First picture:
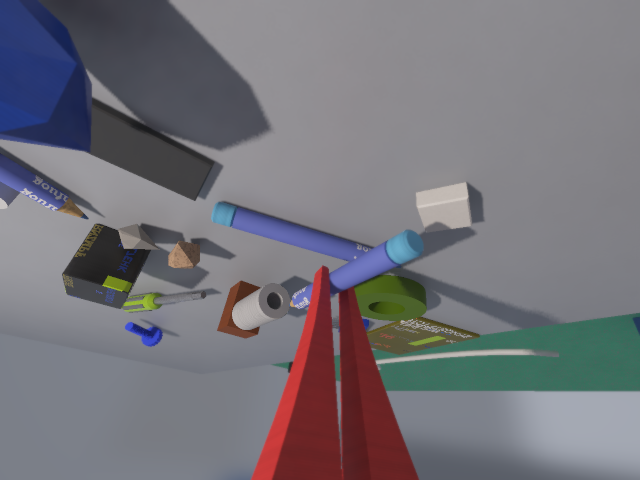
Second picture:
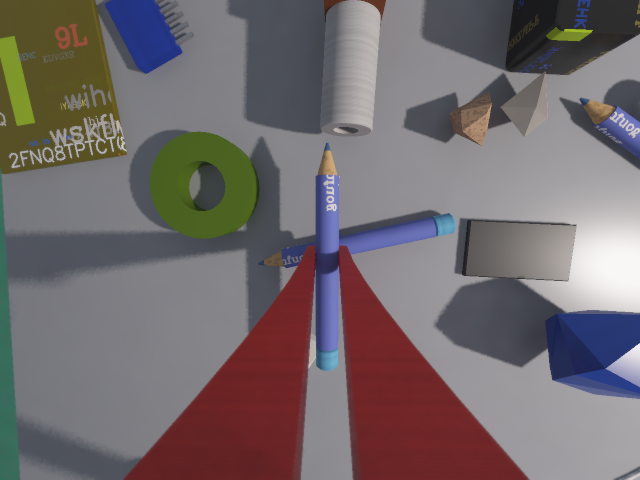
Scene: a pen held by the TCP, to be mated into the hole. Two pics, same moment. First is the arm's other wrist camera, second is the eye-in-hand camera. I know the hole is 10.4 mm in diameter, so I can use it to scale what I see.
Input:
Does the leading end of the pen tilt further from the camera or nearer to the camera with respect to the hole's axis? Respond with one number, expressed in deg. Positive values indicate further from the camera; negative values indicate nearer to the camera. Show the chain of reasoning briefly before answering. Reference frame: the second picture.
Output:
If it were straight, the pen would be seen about 78° from end-on
It's seen about 77° from end-on
Its rear end leans 78 - 77 = 1° nearer to the camera, so its leading end points further from the camera
Answer: 1

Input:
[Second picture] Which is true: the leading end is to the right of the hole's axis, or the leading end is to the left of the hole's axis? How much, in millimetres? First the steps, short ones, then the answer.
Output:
Leading end at [327, 142], hole at [345, 130]
Gap along the axis ≈ 5.8 mm
Pushed straight in, it lands at [328, 128]
Its miss has a component of 17.8 px to the left
Scale that way ≈ 2.43 px/mm
Offset = 17.8 / 2.43 = 7.3 mm
Answer: 7.3 mm left

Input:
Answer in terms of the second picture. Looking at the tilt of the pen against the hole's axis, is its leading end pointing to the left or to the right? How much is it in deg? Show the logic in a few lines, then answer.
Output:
Leading end at [327, 142]
50 mm back along its center line: [327, 262]
If it were straight, that would be at [320, 262]
The difference has a component of 6.7 px to the right
At about 2.32 px/mm, that's 6.7 / 2.32 = 2.9 mm
Its rear end leans asin(2.9 / 50) = 3° that way, so its leading end points to the left
Answer: 3 degrees left

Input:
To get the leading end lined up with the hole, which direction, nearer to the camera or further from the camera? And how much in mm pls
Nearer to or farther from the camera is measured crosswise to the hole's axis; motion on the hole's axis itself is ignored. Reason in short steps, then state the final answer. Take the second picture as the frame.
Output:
The second picture: leading end at [327, 142], hole at [345, 130]
The first picture: leading end at [289, 305], hole at [274, 300]
Let g be the gap along the axis, d the offset away from the second picture's camera, and s the offset to the right in the second picture
s ≈ -7.3 mm
In the second picture it looks 5.1 mm out along the axis: 0.97 g + 0.25 d + 0.01 s = 5.1
In the first picture it looks 6.4 mm across the axis (down is positive): -0.74 d - 0.68 s = 6.4
Solving: g = 5.8 mm, d = -1.9 mm
Answer: 1.9 mm further

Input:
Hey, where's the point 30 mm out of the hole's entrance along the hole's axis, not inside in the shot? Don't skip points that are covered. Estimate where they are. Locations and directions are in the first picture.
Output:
[301, 287]

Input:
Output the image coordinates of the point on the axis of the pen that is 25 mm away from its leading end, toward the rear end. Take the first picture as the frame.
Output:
[310, 294]

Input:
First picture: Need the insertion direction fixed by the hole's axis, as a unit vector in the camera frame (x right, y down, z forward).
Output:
[-0.57, 0.36, 0.73]

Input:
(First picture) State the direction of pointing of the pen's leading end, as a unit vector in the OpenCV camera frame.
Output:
[-0.52, 0.38, 0.76]

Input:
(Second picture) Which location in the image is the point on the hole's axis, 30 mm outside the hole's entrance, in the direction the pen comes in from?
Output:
[341, 203]

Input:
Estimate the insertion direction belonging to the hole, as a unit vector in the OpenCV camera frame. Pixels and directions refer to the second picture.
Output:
[0.06, -0.99, -0.12]

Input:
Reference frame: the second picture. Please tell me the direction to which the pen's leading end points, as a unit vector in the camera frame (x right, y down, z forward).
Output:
[0.00, -0.99, -0.11]

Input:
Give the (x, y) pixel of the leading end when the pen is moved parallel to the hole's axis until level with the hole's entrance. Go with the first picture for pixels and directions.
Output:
[284, 307]

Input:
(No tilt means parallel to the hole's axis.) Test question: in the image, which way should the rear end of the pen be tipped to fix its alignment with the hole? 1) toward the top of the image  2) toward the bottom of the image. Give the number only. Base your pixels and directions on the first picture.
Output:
2
